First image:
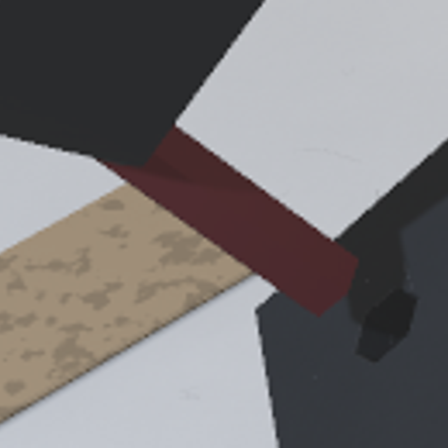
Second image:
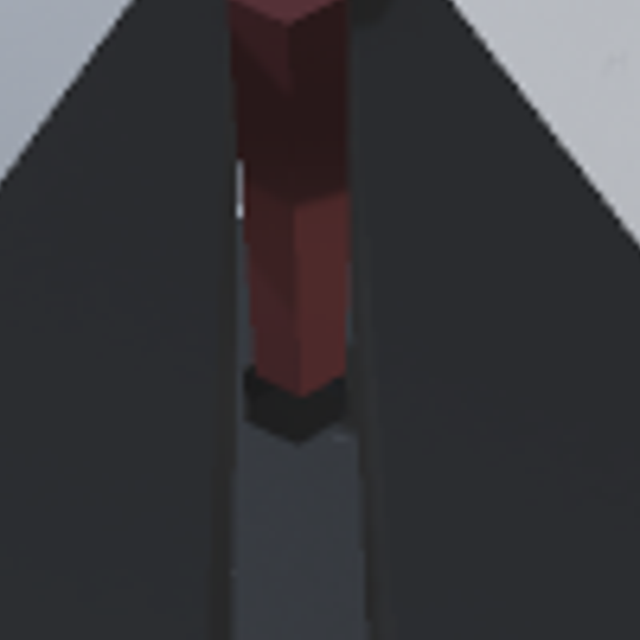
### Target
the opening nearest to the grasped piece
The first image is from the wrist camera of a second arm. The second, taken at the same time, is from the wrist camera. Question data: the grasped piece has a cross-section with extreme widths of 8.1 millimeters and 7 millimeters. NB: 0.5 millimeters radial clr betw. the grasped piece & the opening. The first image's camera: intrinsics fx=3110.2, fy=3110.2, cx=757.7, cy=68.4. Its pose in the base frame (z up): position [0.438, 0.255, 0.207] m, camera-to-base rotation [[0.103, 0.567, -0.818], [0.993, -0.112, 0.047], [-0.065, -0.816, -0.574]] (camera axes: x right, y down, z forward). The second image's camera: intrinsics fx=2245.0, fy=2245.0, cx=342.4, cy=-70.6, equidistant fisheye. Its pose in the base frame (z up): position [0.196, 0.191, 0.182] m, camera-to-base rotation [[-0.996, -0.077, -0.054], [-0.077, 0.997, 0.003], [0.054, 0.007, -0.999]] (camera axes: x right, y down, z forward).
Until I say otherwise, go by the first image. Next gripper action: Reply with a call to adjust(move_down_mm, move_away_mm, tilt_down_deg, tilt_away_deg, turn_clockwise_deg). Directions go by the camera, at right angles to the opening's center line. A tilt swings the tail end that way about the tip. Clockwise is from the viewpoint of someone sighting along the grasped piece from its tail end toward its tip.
adjust(0.2, -0.4, 1, 1, -3)
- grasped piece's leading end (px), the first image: x=329, y=282
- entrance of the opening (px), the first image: x=385, y=324
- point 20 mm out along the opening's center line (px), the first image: x=243, y=224
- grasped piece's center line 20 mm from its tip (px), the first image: x=186, y=179
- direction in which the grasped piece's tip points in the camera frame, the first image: [0.62, 0.54, 0.56]
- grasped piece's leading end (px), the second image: x=300, y=348
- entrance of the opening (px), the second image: x=294, y=391
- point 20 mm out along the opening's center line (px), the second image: x=292, y=276
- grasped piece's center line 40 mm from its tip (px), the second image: x=290, y=75
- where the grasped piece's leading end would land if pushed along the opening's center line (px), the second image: x=301, y=391
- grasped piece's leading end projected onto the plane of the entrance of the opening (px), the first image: x=384, y=321
